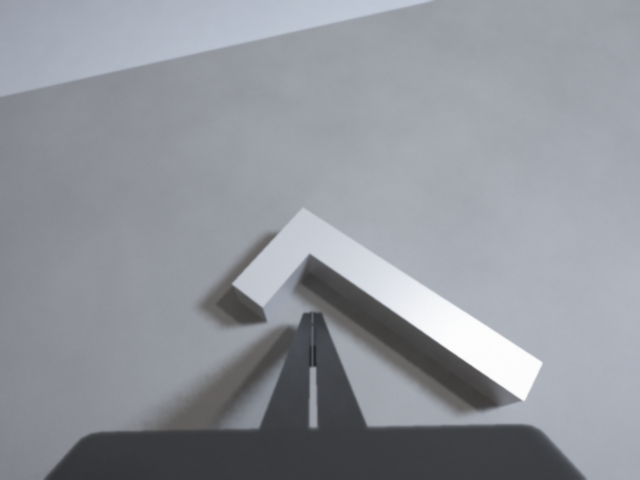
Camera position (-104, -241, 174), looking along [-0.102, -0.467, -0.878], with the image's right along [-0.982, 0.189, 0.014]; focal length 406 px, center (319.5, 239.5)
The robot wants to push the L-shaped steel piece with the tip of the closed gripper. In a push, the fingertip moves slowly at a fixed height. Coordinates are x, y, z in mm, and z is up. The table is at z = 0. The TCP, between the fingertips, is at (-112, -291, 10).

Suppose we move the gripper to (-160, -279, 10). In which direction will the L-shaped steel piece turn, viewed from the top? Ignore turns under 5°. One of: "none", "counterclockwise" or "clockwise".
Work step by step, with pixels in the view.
The push goes from (312, 320) to (430, 328).
In the view, it goes mostly right.
The center of mass is at (369, 296).
The push's line passes below the center of mass.
Pushing right, below the center of mass, turns it counterclockwise.
Answer: counterclockwise

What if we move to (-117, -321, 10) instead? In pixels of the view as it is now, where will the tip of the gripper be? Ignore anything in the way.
(310, 256)

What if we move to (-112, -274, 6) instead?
(320, 363)

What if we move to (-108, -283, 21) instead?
(304, 333)
